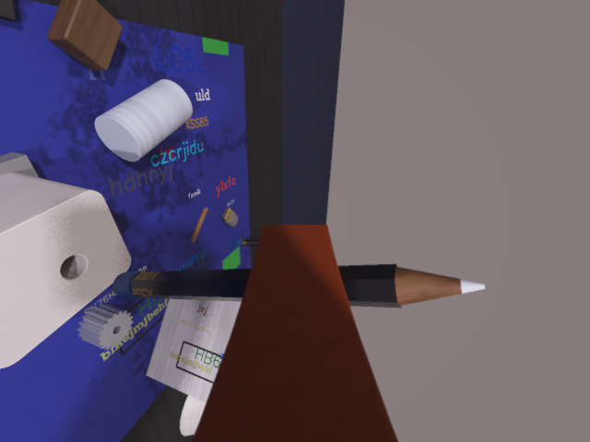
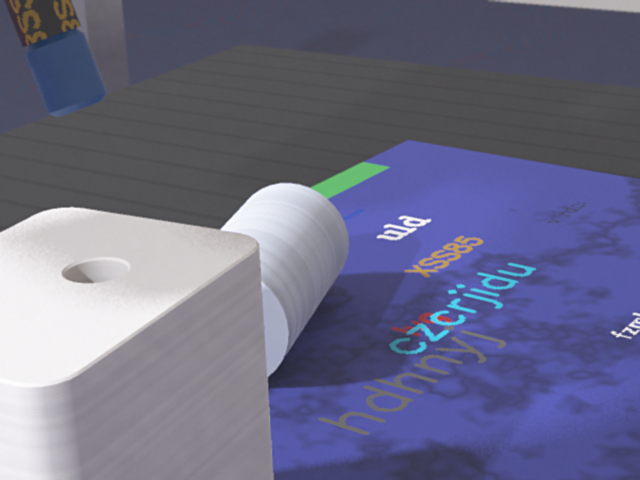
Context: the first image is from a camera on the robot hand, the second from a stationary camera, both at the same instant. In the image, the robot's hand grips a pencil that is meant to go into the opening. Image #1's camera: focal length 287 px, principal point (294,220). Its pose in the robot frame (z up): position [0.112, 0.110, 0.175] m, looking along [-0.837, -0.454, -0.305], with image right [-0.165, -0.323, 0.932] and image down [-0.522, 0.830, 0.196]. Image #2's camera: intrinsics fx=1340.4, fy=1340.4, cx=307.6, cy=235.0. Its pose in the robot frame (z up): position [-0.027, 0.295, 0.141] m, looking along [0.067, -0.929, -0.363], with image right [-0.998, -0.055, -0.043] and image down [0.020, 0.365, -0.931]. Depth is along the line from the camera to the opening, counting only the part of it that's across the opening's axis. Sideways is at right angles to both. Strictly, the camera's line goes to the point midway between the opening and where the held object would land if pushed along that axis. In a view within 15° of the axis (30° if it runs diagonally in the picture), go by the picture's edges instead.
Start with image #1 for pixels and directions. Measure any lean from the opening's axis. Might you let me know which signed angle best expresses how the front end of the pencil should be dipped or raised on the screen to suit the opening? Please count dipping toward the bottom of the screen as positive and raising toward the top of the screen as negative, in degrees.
-10°
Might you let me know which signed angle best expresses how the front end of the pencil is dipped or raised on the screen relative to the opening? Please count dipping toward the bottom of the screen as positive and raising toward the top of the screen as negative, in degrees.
+10°
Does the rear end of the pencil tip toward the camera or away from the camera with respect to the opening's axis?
Toward
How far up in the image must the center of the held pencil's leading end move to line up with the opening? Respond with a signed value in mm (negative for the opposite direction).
0.1
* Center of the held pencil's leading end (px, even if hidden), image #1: (124,284)
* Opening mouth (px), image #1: (74,267)
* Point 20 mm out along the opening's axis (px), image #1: (111,279)
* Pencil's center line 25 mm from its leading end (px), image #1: (168,284)
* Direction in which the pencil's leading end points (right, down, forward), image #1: [-0.87, 0.10, 0.48]
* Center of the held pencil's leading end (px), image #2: (80,108)
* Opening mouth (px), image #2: (96,269)
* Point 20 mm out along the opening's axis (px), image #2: (82,149)
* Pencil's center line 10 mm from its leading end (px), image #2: (55,45)
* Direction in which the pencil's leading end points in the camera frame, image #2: [0.34, 0.92, 0.18]
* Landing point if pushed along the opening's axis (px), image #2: (97,269)
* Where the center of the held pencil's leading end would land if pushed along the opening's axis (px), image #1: (75,267)
